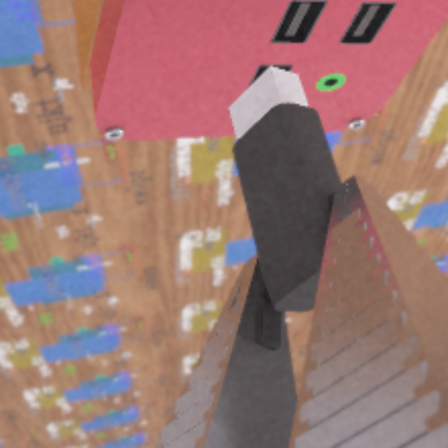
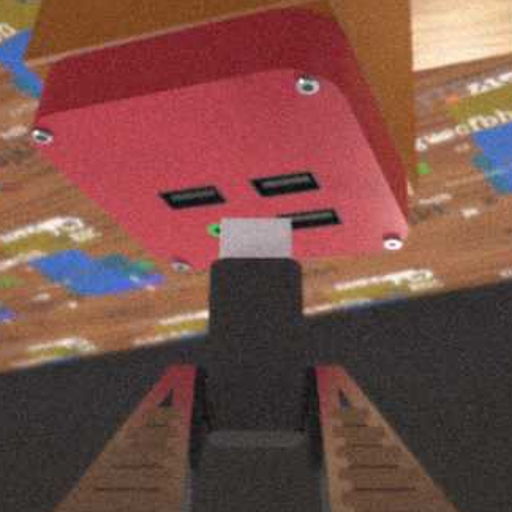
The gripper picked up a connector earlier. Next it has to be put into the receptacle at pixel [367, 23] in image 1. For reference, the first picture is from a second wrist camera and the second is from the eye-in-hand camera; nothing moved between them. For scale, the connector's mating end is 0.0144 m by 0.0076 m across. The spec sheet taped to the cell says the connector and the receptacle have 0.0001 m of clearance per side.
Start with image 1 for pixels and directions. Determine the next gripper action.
Tilt the connector's rear end 2.3 degrees left and 4.3 degrees to the far side, pivoting on its tip. Twist it 22.1 degrees counterclockwise, as seen from its rear end. Shift the connector 26 mm right and 13 mm to the far side. Then slide it straight in.
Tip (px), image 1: [263, 90]
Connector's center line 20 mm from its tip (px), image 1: [286, 172]
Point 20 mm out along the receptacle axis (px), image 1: [392, 95]
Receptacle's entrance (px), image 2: [309, 219]
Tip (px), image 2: [256, 226]
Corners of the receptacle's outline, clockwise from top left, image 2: [276, 215], [333, 208], [342, 223], [287, 230]
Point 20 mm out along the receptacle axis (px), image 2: [306, 293]
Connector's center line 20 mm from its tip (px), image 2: [256, 315]
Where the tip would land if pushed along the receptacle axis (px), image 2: [262, 158]
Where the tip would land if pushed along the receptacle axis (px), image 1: [247, 24]
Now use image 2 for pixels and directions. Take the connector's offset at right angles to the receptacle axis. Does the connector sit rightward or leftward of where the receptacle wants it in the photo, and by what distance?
Leftward, 12 mm
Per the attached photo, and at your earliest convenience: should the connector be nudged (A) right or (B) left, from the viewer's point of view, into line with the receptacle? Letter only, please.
A
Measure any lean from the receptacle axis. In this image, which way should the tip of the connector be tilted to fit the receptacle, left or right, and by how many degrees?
Right, 4.4 degrees
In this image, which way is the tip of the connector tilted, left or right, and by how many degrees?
Left, 4.4 degrees
